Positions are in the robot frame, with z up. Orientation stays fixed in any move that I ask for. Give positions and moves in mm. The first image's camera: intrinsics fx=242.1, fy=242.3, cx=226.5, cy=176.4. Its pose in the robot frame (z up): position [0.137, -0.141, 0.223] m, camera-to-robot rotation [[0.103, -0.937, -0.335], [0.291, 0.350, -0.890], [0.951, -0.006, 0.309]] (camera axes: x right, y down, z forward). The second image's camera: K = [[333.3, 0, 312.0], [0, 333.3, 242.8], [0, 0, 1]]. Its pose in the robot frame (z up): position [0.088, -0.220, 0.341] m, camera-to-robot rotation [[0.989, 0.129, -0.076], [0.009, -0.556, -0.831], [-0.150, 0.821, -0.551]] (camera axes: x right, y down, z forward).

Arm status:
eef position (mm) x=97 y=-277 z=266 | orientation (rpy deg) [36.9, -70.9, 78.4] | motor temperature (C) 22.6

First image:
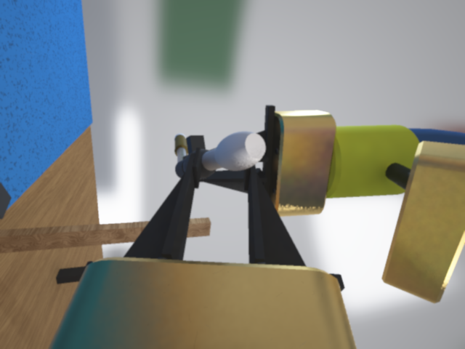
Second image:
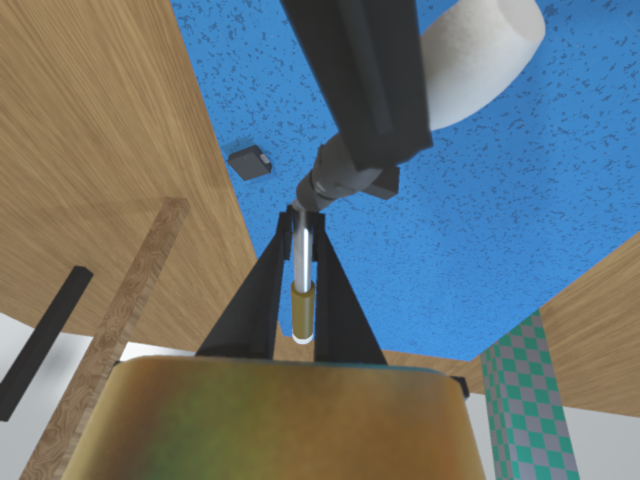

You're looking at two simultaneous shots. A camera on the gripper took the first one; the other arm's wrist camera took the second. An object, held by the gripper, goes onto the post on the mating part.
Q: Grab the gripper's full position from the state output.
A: x=97 y=-277 z=266

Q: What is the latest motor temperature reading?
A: 22.6 C

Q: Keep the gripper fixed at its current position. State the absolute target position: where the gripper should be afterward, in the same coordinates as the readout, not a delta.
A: x=97 y=-277 z=266
